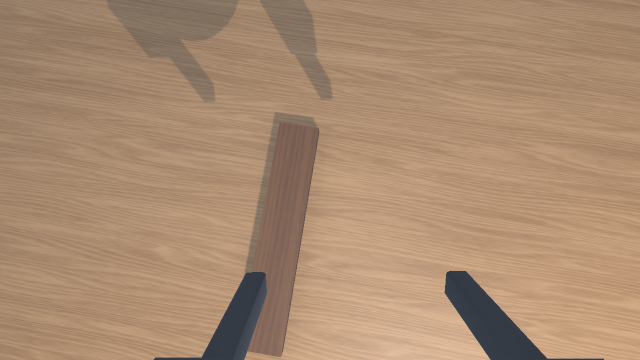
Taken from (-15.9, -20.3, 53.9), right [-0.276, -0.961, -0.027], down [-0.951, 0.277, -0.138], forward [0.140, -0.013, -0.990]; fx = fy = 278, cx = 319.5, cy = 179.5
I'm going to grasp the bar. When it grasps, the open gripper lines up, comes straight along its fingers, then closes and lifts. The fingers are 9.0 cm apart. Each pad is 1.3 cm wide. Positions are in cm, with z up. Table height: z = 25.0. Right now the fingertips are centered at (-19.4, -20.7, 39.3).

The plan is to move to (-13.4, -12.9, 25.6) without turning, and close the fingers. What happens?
A finger hits the bar on the way in.

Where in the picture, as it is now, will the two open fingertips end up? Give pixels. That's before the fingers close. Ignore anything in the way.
(207, 215) and (295, 214)

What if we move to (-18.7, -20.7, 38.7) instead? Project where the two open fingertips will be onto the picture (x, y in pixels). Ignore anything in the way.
(266, 268) and (436, 267)

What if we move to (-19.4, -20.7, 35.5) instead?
(279, 269) and (420, 269)

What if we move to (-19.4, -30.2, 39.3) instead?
(444, 231) and (624, 229)

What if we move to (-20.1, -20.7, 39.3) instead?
(269, 297) and (449, 296)

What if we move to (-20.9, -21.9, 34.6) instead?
(304, 285) and (441, 285)

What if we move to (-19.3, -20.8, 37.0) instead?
(275, 272) and (428, 271)

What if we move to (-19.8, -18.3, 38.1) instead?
(230, 298) and (395, 297)

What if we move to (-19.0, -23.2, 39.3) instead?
(311, 261) and (489, 260)
